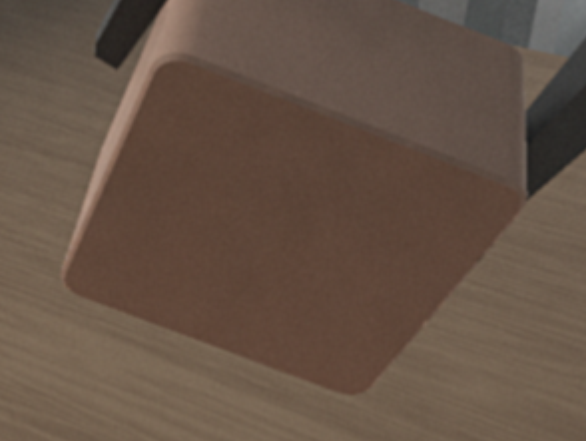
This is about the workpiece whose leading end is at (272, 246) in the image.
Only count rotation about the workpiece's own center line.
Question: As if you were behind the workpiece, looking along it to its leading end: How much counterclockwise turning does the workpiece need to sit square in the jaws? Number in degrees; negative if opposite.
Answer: +15

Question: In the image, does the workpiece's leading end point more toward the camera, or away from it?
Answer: Toward
